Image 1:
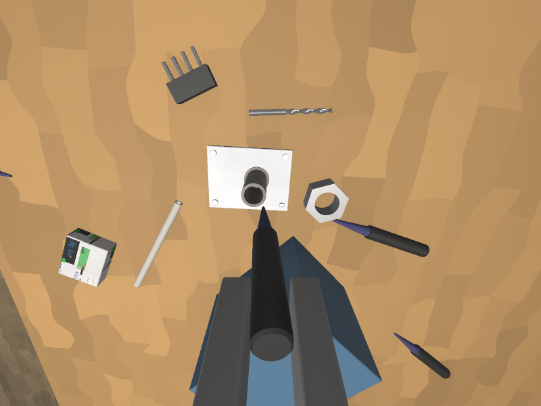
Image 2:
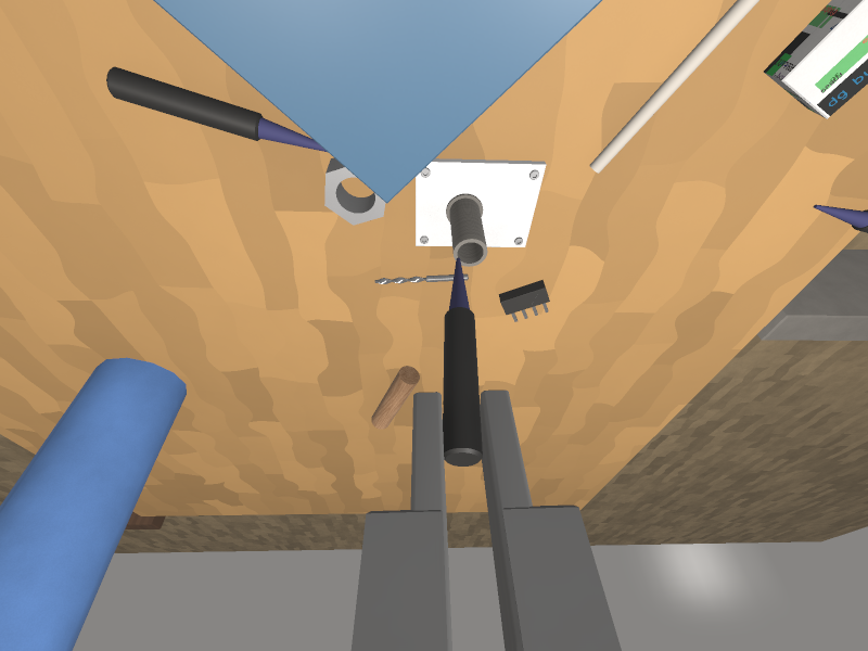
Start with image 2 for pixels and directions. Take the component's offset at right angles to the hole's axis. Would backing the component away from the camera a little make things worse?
No
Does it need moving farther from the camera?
Yes.
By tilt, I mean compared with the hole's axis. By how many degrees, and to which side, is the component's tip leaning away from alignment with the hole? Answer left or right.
3 degrees, right
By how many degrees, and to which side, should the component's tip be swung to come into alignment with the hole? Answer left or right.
3 degrees, left
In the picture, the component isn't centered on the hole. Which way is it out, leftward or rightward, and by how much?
Leftward, 6.4 mm
